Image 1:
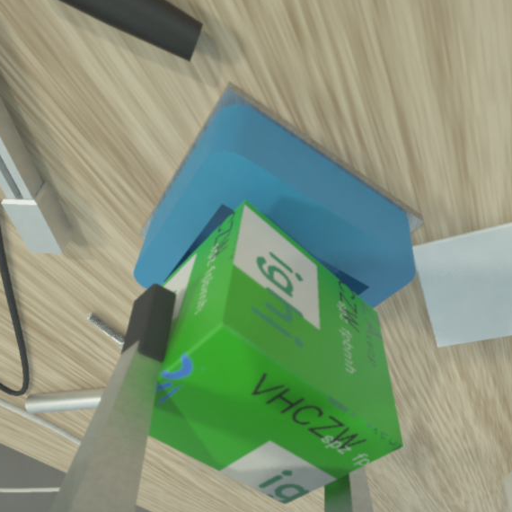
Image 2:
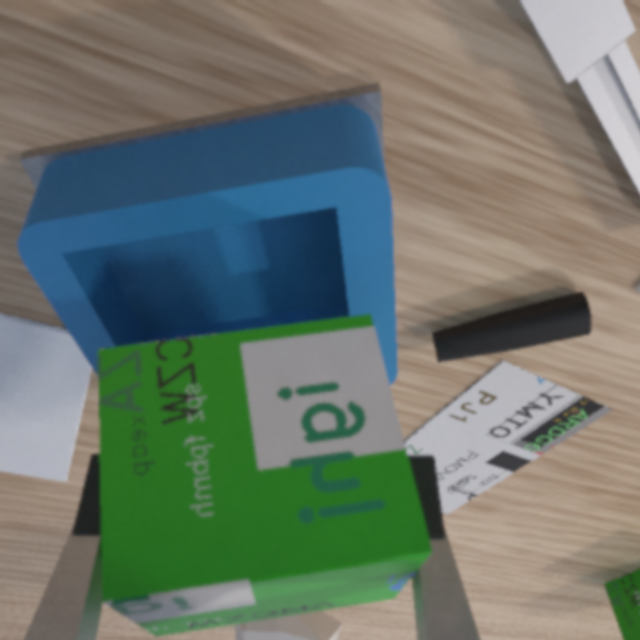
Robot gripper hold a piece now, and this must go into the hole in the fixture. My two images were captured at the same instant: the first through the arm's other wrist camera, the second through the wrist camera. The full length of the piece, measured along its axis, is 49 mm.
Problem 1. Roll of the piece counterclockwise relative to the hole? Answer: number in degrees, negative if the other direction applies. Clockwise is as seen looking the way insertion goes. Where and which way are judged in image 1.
-8

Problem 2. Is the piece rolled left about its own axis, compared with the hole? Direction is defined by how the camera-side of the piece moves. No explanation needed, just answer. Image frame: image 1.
No

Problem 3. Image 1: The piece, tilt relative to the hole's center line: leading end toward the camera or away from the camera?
Away

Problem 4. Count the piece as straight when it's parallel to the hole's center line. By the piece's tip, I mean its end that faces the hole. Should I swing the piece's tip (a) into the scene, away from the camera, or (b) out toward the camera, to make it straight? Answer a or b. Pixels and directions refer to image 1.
b

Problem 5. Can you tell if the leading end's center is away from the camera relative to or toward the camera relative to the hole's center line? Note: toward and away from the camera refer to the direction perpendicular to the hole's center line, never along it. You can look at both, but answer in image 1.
Toward

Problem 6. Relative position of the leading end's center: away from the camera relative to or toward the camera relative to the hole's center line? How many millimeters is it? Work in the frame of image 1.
Toward, 9.5 mm

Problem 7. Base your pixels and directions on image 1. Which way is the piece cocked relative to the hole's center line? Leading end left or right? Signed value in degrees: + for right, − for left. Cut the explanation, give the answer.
-1

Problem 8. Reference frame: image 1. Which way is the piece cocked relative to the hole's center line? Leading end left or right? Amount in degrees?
Left, 1 degree
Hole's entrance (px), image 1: (265, 284)
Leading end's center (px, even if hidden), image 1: (270, 298)
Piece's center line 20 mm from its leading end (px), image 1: (266, 344)
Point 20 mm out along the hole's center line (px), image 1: (259, 332)
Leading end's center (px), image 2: (243, 381)
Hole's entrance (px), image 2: (222, 309)
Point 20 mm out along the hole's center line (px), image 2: (219, 376)
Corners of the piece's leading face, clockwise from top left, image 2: (100, 348), (367, 313), (350, 405), (144, 434)
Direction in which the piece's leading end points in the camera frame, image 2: [-0.15, -0.89, 0.42]
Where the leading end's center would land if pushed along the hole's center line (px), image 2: (243, 336)
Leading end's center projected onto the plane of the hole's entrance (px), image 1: (273, 265)

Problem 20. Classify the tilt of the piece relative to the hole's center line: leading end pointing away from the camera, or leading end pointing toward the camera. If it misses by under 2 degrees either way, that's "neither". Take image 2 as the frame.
Toward

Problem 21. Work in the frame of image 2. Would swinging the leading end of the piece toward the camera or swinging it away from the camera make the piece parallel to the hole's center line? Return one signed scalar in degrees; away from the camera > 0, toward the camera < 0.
9
